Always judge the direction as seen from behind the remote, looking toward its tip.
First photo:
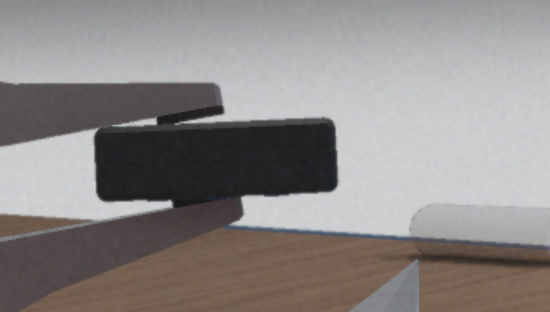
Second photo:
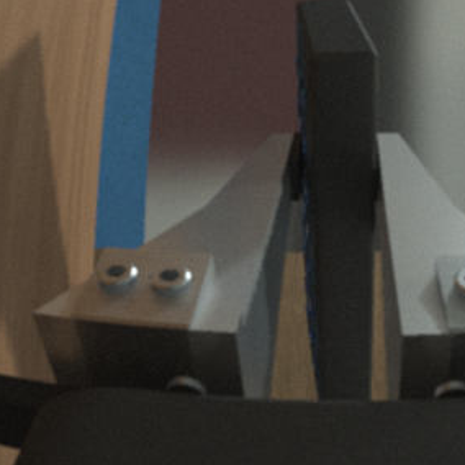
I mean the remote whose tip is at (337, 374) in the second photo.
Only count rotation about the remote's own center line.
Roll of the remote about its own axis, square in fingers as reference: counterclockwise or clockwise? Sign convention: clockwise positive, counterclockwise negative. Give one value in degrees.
-8

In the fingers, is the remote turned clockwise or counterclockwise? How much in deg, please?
counterclockwise, 8 deg
